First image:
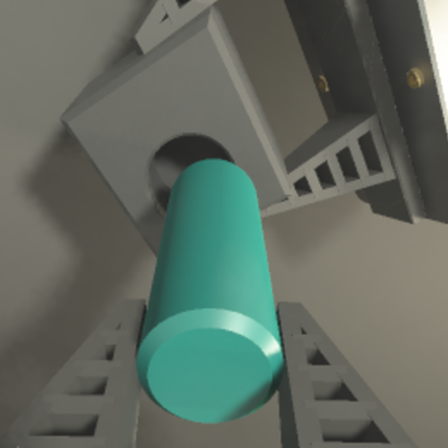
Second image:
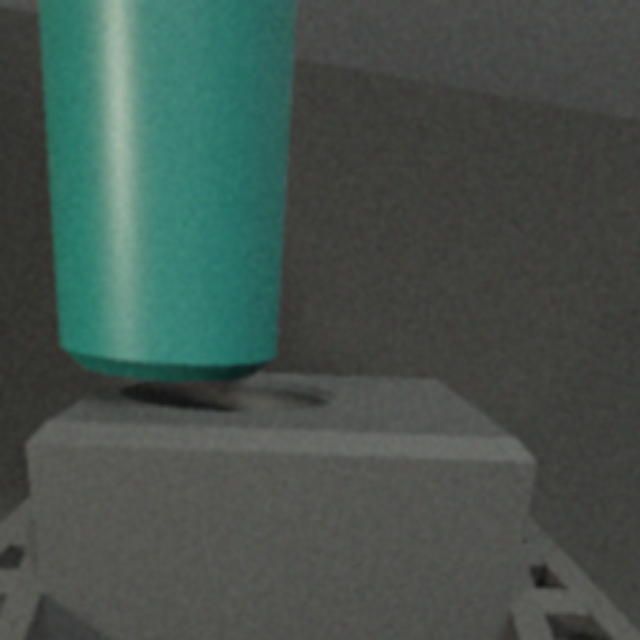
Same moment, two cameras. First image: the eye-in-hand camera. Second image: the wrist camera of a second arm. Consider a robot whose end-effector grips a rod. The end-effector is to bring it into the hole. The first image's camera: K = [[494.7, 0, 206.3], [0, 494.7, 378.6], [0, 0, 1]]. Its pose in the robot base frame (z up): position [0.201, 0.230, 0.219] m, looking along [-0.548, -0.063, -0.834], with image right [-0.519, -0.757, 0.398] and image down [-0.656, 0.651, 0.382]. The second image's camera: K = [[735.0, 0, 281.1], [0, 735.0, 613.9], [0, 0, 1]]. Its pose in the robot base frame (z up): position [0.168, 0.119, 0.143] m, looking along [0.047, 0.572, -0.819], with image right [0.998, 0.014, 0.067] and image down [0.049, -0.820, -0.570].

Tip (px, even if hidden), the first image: [213, 202]
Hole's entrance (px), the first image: [191, 183]
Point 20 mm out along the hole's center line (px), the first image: [187, 215]
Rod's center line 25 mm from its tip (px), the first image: [212, 242]
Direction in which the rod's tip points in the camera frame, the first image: [0.02, -0.65, 0.76]
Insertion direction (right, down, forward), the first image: [0.02, -0.68, 0.74]
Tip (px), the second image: [170, 367]
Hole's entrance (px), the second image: [229, 392]
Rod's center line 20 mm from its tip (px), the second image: [170, 159]
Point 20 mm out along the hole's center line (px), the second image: [230, 199]
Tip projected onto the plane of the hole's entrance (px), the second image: [171, 395]
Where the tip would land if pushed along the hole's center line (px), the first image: [213, 197]
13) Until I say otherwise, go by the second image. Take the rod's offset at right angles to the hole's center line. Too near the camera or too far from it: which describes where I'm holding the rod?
Too near the camera.
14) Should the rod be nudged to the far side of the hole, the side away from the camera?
Yes
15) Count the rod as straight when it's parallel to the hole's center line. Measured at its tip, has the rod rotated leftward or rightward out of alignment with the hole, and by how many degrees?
Leftward, 2°
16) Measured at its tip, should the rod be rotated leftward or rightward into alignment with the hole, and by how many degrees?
Rightward, 2°
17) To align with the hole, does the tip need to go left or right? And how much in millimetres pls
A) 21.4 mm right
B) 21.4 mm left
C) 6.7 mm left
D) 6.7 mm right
D
